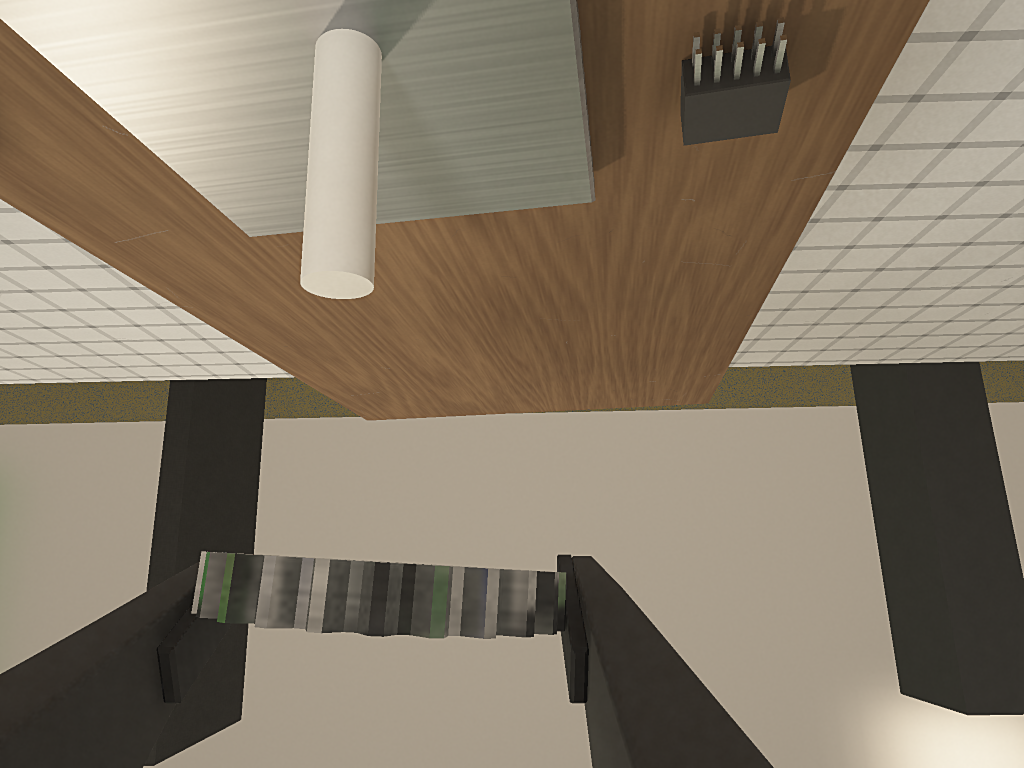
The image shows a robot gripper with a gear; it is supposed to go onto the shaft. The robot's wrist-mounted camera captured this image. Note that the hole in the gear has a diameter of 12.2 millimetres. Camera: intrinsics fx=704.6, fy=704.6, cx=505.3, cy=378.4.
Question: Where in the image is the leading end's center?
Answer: (390, 562)

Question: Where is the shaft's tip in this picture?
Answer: (337, 285)

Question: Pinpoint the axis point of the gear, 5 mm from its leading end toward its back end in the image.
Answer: (386, 600)

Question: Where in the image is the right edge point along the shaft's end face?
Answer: (373, 287)

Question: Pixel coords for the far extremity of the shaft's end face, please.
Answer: (338, 298)

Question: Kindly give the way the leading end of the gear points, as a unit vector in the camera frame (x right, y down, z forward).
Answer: [0.06, -0.96, 0.26]

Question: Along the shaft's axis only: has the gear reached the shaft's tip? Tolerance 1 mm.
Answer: no

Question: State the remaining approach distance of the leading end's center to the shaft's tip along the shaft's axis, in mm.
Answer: 41 mm

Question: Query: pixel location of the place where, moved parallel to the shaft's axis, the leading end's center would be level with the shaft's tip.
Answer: (397, 283)

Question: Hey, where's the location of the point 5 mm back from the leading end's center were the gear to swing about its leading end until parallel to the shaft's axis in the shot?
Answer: (389, 600)

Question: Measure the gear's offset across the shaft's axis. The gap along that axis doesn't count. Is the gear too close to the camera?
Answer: Yes.

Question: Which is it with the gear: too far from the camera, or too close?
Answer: Too close to the camera, 2 mm.

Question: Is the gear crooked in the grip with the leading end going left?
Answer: no

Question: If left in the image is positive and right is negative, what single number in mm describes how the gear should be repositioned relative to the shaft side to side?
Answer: +9 mm

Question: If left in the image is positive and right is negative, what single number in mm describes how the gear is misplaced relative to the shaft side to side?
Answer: -9 mm

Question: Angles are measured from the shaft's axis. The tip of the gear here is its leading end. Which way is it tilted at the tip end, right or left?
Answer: right

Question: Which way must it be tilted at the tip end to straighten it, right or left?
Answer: left

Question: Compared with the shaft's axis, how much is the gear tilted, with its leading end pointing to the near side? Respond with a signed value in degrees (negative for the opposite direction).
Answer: 1.3

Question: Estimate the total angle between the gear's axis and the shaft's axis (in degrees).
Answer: 4.3
